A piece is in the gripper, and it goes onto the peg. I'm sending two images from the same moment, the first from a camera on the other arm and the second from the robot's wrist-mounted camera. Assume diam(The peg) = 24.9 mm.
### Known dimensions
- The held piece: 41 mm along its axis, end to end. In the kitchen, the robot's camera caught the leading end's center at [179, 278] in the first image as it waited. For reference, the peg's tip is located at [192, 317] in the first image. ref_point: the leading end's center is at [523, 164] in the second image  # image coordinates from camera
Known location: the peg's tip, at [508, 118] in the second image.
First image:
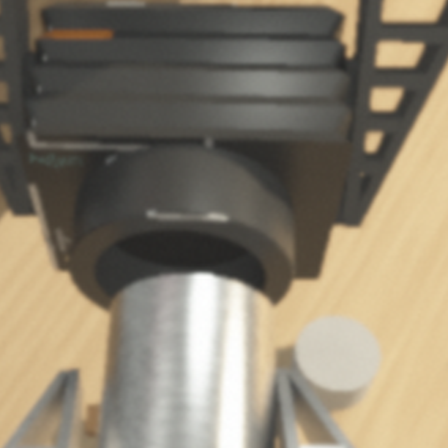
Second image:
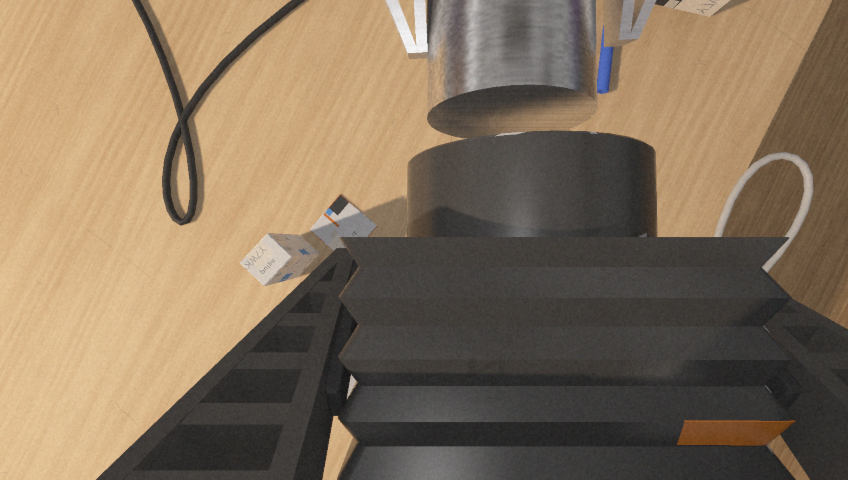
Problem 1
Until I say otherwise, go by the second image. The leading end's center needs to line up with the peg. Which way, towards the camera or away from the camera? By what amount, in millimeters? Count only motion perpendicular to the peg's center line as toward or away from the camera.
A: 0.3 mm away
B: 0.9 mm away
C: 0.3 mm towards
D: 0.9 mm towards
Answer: D
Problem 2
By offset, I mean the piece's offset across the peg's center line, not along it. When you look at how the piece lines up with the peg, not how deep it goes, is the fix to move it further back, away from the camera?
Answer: No
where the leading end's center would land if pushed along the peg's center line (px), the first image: [177, 318]
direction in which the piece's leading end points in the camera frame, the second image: [0.00, -1.00, 0.04]
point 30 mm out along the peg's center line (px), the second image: [510, 316]
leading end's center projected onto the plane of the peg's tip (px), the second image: [522, 118]
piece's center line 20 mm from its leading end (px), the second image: [524, 296]
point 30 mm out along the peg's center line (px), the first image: [200, 159]
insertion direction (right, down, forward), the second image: [0.00, -1.00, 0.04]
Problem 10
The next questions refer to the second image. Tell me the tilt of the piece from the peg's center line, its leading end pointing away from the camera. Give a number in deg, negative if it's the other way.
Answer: 0
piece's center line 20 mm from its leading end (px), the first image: [186, 174]
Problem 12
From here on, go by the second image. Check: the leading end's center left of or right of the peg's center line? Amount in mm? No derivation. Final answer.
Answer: 2.1 mm right
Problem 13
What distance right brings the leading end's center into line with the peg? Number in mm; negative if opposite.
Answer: -2.1
